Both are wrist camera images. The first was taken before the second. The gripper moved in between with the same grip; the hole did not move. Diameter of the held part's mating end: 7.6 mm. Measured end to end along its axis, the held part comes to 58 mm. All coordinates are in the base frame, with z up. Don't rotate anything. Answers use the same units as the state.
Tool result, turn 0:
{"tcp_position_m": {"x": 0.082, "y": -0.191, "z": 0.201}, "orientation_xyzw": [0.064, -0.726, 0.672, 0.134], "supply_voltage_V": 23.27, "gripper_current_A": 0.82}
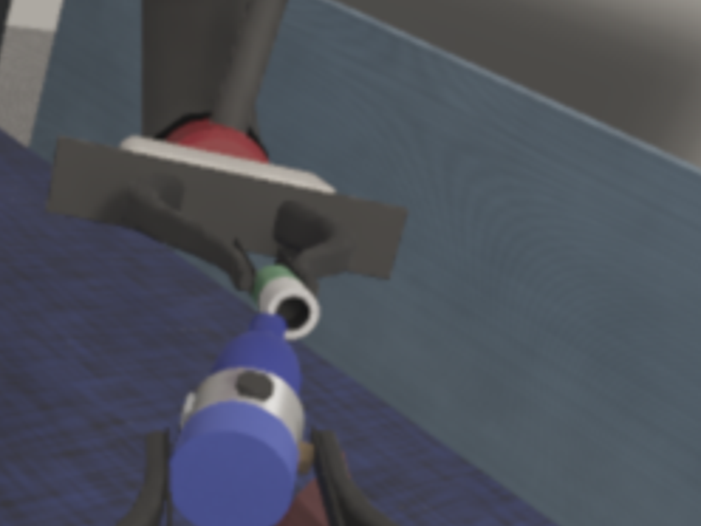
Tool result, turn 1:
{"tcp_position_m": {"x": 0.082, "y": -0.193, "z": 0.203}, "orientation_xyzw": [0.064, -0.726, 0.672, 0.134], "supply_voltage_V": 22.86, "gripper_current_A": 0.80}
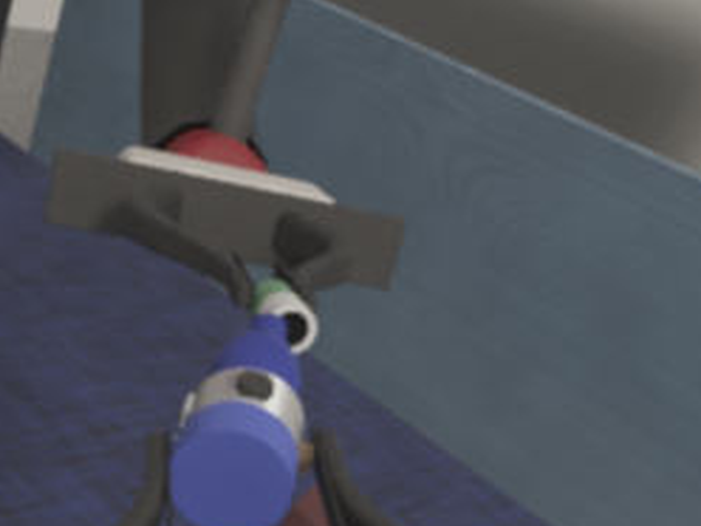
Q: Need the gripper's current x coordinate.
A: 0.082 m
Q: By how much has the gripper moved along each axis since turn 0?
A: {"x": 0.000, "y": -0.002, "z": 0.002}
